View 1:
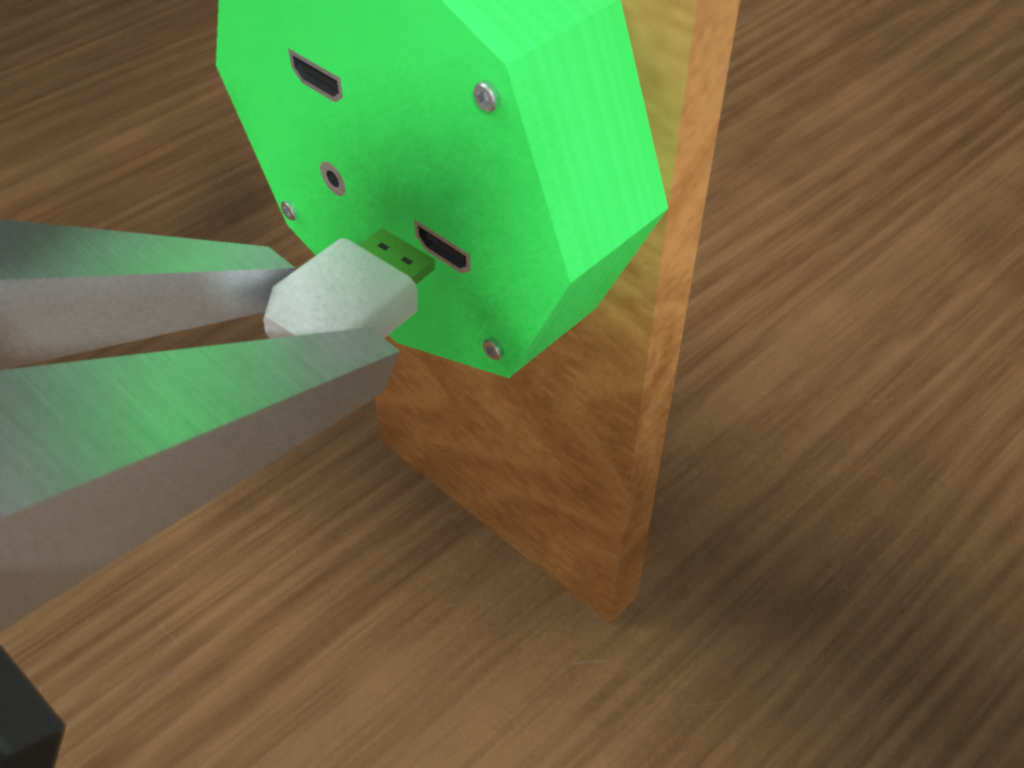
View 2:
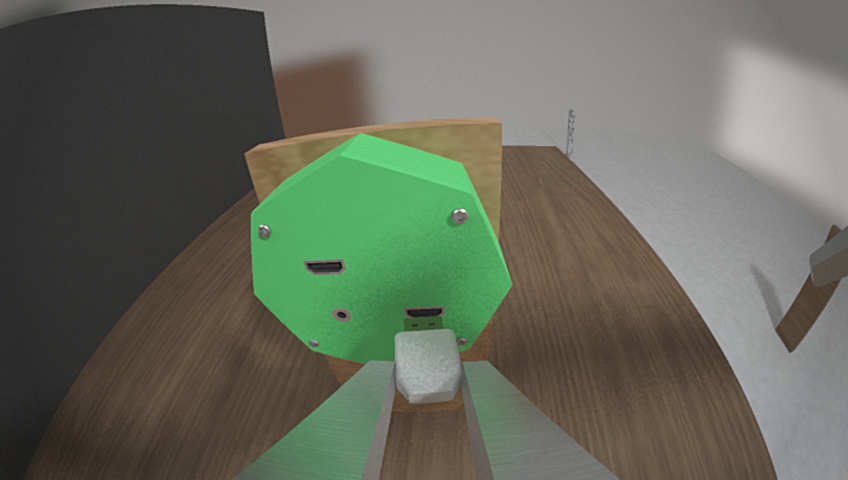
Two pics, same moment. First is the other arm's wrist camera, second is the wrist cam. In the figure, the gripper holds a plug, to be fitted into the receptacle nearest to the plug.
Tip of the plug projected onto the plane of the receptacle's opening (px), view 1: [440, 230]
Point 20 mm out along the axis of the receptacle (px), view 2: [423, 352]
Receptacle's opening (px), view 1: [442, 249]
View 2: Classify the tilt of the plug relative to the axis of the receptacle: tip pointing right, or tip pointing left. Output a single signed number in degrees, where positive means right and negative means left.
-6
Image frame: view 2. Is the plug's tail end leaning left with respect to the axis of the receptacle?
No
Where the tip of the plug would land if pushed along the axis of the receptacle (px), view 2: [422, 304]
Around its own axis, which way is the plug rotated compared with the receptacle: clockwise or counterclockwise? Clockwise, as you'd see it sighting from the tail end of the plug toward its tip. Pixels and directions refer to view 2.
Clockwise
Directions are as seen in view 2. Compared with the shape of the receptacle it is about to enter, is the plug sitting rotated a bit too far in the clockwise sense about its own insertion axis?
Yes
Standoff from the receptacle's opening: 8.9 mm
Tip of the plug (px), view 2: [422, 320]
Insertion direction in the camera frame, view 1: [0.68, -0.55, 0.48]
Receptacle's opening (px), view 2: [424, 313]
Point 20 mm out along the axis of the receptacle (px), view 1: [371, 297]
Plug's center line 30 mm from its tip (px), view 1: [303, 332]
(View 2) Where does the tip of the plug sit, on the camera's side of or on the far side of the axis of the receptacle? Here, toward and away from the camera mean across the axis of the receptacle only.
Camera's side
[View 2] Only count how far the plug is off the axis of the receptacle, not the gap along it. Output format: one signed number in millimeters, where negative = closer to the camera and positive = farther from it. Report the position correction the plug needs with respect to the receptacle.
5.0
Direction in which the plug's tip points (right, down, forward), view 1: [0.60, -0.58, 0.56]
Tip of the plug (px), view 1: [409, 251]
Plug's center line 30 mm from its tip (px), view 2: [430, 388]
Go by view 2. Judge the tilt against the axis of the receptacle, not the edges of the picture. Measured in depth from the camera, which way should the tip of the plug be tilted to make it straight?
Toward the camera
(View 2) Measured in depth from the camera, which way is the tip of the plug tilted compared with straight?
Away from the camera
